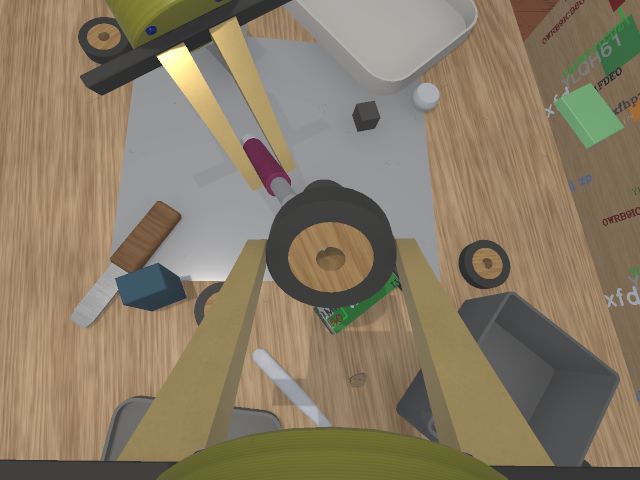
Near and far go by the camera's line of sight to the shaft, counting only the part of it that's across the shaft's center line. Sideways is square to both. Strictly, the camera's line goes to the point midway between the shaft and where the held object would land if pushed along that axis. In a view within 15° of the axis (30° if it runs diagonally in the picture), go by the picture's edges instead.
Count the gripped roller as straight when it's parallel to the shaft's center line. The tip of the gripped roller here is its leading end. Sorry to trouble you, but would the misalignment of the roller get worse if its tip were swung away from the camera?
Yes
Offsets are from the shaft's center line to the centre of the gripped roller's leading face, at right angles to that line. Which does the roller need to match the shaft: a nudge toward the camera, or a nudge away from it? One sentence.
It needs a nudge away from the camera.
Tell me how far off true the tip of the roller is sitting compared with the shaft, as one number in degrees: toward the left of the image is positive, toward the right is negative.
-19°
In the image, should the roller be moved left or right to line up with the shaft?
Left
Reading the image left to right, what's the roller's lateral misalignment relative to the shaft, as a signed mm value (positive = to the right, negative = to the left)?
+4.0 mm
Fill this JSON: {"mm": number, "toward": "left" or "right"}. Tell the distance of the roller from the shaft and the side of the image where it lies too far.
{"mm": 4.0, "toward": "right"}
